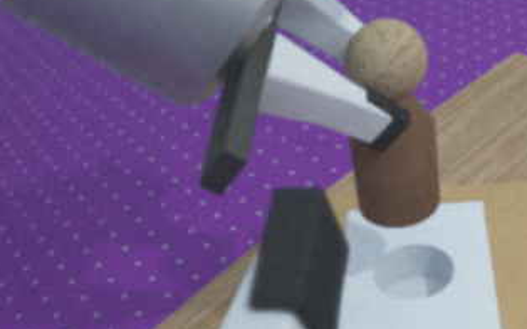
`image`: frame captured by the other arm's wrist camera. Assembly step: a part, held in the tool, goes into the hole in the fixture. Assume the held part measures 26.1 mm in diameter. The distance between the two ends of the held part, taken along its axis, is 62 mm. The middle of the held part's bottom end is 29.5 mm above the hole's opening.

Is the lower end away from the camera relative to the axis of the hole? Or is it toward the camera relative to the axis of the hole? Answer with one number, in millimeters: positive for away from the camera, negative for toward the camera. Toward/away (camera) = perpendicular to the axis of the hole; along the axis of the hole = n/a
-0.2

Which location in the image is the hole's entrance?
x=413, y=270

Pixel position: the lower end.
x=399, y=203

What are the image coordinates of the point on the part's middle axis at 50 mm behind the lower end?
x=385, y=61

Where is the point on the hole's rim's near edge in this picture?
x=417, y=299

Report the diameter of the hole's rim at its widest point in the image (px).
82 px

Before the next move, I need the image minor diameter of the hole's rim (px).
55 px

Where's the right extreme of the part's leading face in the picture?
x=438, y=199

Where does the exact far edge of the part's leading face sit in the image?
x=397, y=180

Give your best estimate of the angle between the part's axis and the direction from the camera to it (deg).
53 deg

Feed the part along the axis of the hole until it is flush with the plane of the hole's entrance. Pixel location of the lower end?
x=407, y=272

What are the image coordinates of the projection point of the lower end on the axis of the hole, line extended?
x=406, y=202
